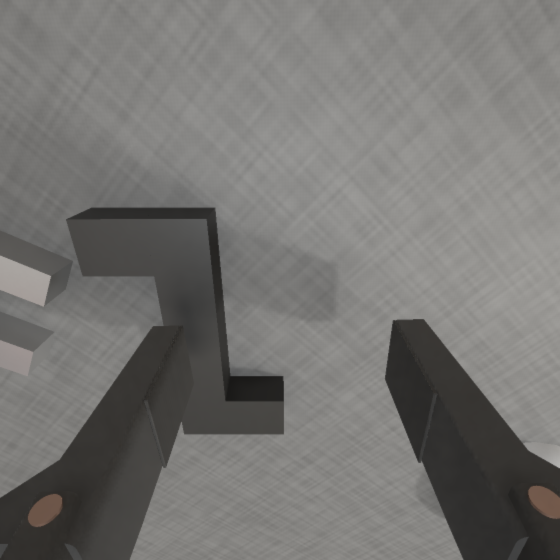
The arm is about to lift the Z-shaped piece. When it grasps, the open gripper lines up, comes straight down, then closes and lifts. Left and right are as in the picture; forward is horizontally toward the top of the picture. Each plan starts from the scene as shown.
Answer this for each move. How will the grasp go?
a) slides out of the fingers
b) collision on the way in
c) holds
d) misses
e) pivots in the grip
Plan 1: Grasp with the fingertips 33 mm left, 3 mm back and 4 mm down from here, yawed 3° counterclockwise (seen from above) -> d
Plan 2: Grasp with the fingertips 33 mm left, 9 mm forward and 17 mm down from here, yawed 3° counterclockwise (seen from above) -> c
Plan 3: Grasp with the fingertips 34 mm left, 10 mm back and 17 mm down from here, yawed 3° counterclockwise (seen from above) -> c
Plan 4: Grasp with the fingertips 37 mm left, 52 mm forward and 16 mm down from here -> a
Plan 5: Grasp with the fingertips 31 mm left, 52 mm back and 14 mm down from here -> c
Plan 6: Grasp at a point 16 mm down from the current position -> b
